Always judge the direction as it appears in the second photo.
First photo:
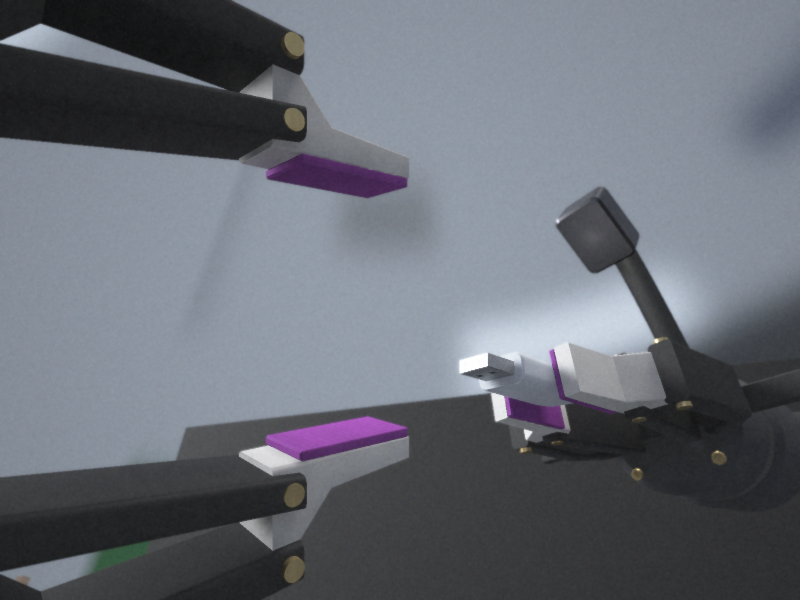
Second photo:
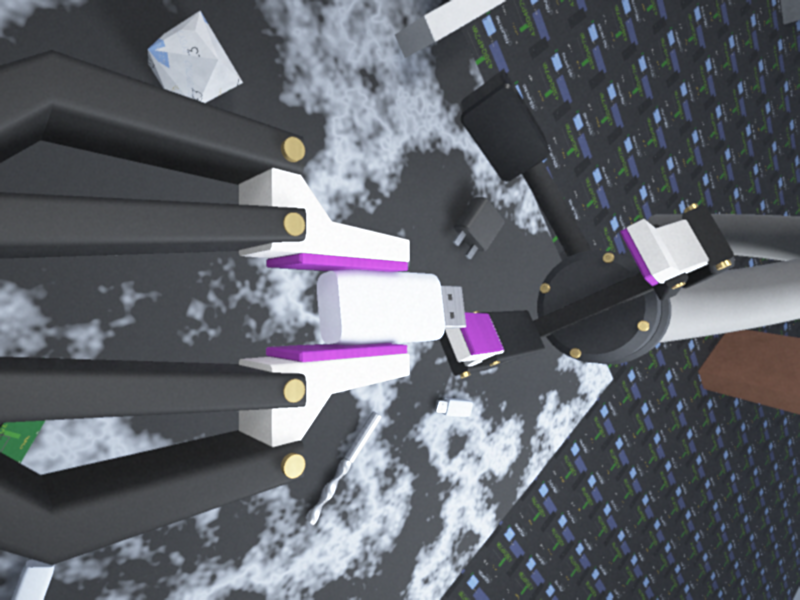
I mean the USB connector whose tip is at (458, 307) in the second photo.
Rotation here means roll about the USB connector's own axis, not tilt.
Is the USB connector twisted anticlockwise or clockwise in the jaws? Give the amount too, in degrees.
anticlockwise, 9 degrees

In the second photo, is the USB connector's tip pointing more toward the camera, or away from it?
away

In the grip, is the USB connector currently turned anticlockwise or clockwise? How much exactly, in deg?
anticlockwise, 9 degrees
